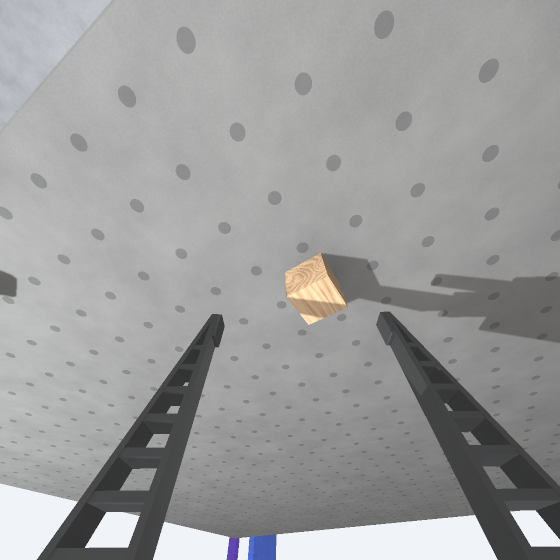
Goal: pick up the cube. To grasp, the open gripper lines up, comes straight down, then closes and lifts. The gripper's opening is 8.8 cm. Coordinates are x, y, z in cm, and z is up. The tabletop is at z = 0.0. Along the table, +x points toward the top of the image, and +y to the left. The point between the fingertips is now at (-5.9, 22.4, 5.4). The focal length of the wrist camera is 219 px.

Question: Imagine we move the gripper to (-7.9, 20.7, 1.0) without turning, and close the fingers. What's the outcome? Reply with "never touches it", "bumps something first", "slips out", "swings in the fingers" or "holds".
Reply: slips out
